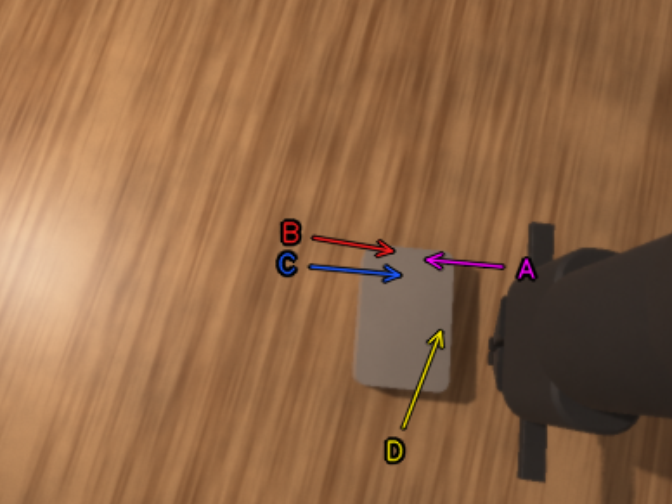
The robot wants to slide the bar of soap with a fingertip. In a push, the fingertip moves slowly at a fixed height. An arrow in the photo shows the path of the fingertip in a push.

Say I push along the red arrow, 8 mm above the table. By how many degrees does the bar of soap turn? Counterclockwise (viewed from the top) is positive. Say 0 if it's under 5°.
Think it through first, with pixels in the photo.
The push goes from (313, 237) to (391, 250).
In the photo, it goes mostly right.
The center of mass is at (402, 318).
The push's line passes above the center of mass.
Pushing right, above the center of mass, turns it clockwise.
Answer: -21
